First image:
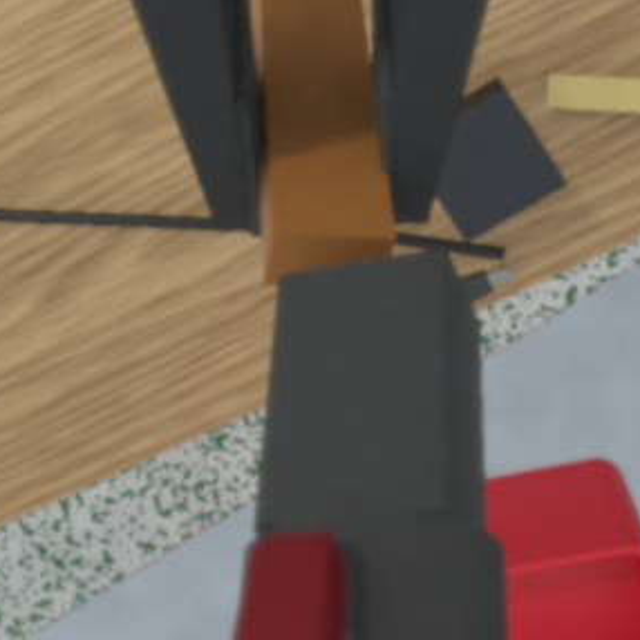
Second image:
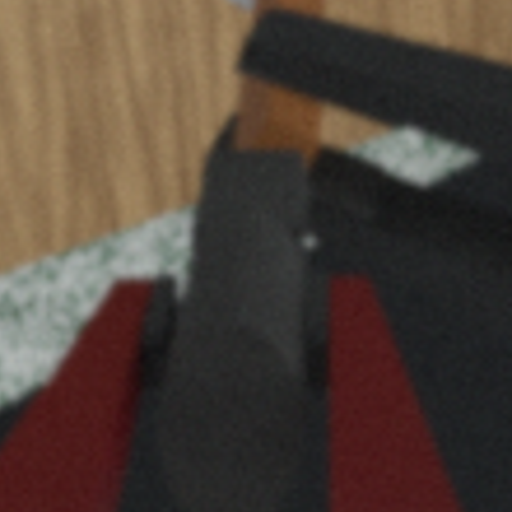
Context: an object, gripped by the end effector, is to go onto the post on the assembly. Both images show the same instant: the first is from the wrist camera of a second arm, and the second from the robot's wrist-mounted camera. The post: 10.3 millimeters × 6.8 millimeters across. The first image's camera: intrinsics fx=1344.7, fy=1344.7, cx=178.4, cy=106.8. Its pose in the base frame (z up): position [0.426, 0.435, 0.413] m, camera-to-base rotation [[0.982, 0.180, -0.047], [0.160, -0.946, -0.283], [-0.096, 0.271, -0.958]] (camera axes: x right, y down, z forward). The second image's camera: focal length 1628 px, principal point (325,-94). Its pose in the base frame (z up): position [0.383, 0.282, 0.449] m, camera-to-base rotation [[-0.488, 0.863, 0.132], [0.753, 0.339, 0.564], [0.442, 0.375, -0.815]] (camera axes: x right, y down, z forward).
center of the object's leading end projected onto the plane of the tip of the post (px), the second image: (257,194)
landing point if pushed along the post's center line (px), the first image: (375,266)
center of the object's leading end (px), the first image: (379,298)
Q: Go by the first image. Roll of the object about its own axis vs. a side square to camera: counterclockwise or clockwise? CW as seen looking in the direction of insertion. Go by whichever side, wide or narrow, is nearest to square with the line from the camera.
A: counterclockwise
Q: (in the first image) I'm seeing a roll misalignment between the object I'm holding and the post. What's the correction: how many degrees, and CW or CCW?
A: 27° CW
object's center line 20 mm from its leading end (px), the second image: (247,283)
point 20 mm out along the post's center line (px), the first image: (347,468)
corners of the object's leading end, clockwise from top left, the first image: (275,272), (446,244), (482,324), (320,347)
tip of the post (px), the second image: (274,166)
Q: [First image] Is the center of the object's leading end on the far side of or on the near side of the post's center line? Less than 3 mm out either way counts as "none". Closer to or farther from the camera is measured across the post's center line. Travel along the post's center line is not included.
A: none
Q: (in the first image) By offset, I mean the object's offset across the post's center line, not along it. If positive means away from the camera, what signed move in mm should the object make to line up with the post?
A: -1.0 mm
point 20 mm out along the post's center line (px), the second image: (267,257)
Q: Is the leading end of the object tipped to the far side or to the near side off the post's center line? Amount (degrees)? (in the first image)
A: 1 degree to the near side
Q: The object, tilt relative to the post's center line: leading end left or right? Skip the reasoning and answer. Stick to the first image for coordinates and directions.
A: right
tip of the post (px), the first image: (328,262)
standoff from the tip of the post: 3.5 mm
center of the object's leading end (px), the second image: (255,209)
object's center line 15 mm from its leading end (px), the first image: (374,458)
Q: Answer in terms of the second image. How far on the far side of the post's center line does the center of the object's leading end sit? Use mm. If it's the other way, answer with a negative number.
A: 3.7
